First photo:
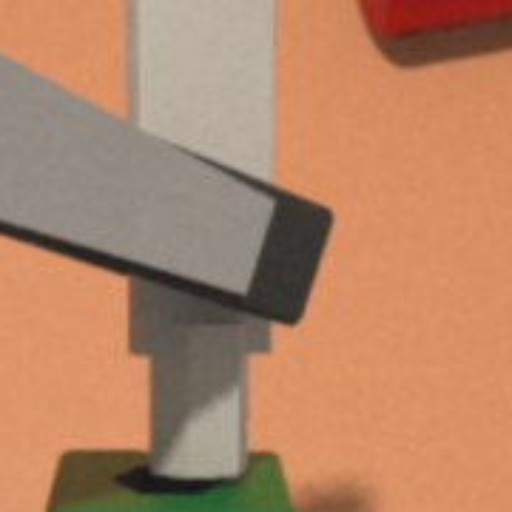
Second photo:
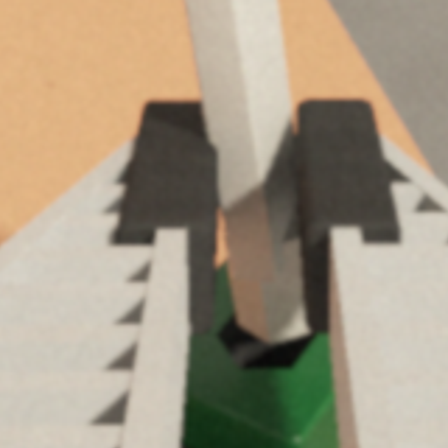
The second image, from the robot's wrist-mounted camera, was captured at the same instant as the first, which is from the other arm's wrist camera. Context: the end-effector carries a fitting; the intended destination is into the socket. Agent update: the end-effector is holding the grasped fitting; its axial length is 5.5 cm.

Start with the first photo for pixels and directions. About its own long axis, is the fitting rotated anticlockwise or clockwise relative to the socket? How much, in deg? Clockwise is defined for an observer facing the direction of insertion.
Anticlockwise, 17.3°
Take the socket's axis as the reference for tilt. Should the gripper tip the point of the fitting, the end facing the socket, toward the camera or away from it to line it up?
Away from it
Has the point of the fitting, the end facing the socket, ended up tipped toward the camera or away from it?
Toward the camera
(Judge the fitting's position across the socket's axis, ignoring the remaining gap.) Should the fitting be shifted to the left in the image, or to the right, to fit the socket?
It should be shifted to the left.
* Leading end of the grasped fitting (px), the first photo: (199, 470)
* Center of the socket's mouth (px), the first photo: (169, 479)
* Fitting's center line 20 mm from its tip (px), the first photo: (199, 260)
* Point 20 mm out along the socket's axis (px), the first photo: (171, 272)
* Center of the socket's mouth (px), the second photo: (266, 335)
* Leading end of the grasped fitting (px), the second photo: (280, 313)
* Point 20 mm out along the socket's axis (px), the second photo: (266, 208)
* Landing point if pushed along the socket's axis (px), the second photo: (280, 319)
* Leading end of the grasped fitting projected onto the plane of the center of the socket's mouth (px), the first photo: (199, 479)
